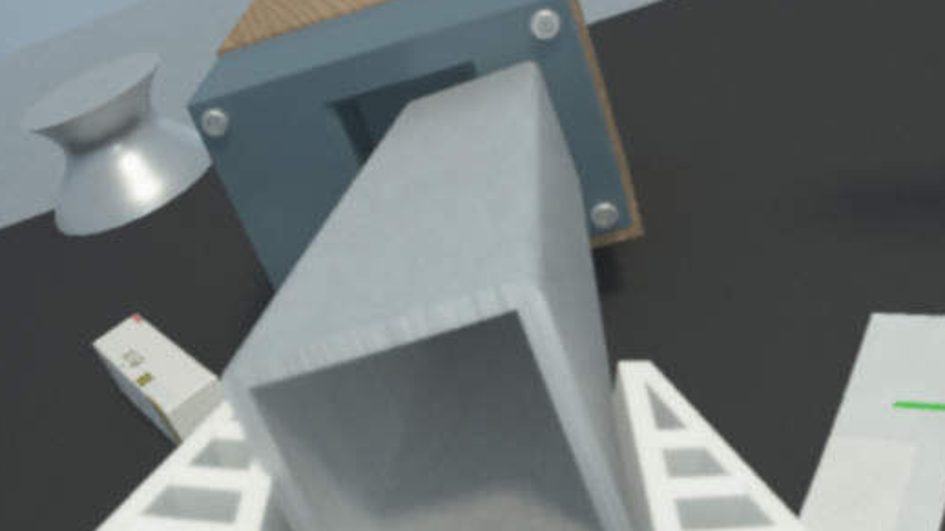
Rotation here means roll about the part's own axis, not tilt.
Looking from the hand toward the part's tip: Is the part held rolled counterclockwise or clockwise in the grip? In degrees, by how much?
counterclockwise, 21.4 deg
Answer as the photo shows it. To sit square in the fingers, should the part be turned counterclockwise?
no
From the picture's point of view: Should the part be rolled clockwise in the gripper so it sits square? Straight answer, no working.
yes
